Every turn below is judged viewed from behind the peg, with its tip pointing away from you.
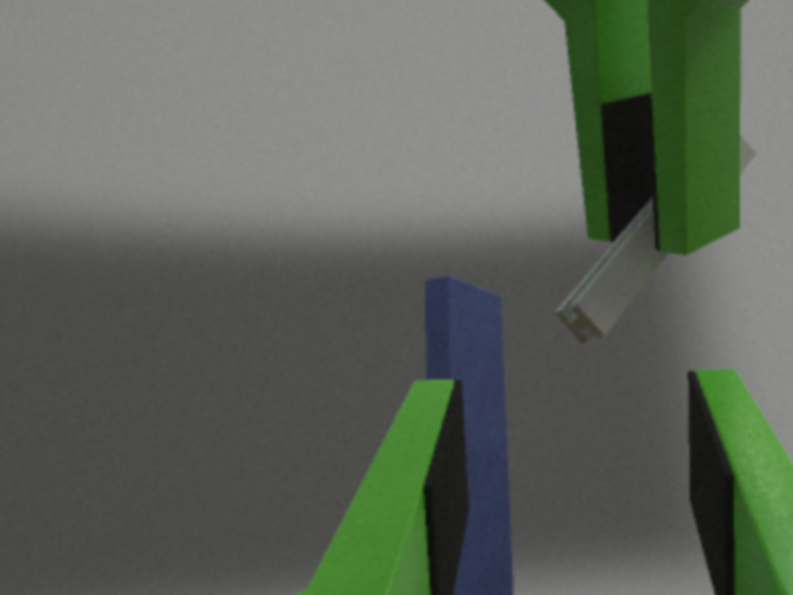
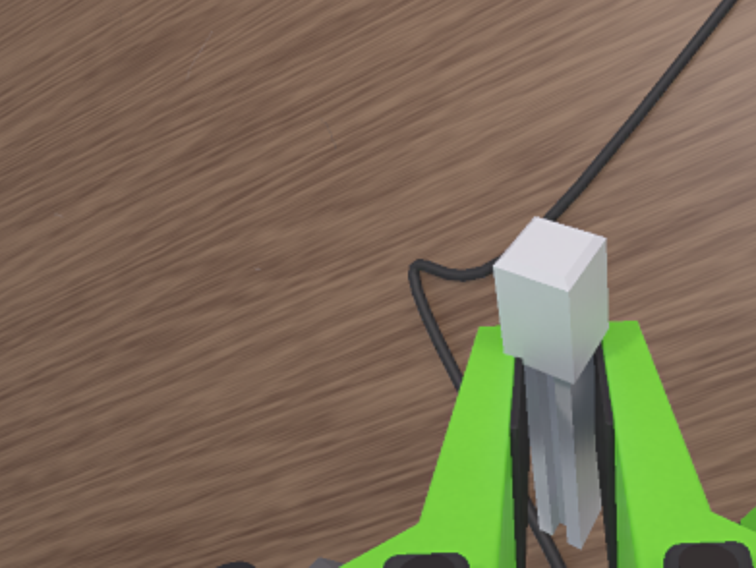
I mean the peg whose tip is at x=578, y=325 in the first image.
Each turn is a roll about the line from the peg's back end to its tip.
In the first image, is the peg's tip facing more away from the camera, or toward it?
Toward
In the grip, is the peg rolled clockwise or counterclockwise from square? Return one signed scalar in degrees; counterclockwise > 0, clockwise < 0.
-29
